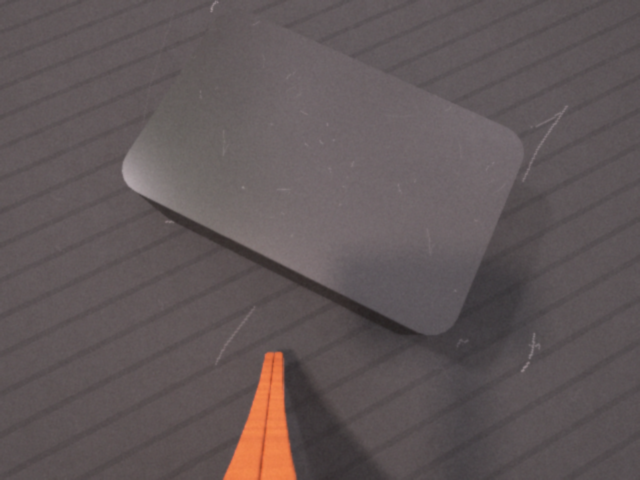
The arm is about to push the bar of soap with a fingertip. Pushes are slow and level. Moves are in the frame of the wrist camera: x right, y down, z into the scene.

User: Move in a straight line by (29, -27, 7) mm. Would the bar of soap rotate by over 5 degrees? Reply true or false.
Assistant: true
